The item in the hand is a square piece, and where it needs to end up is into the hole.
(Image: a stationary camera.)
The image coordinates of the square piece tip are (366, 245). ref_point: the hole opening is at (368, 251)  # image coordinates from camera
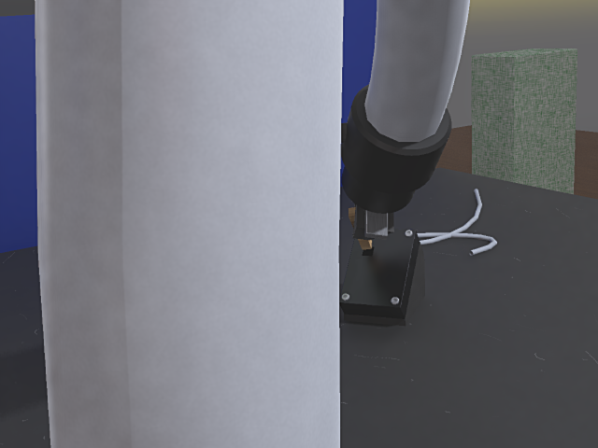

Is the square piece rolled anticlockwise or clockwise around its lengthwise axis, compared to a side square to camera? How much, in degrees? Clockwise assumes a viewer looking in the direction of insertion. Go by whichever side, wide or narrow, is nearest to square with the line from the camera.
Can't tell exactly from this view: somewhere between 36.0 deg clockwise and 5.0 deg clockwise. I'd look again from closer, or from another side.

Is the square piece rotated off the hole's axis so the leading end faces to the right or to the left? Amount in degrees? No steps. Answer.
0.0 deg

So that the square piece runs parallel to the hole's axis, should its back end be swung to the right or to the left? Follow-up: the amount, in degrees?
0.0 deg

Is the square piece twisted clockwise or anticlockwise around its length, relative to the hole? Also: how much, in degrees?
Can't tell exactly from this view: somewhere between 15.0 deg clockwise and 16.0 deg anticlockwise. I'd look again from closer, or from another side.

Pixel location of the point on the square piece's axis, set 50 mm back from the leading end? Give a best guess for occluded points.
(353, 212)

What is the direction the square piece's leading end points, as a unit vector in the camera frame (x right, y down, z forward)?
[0.29, 0.57, 0.77]

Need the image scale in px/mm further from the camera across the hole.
0.9

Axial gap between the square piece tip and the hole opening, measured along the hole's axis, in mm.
8.8 mm

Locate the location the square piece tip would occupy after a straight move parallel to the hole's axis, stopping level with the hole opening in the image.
(369, 250)
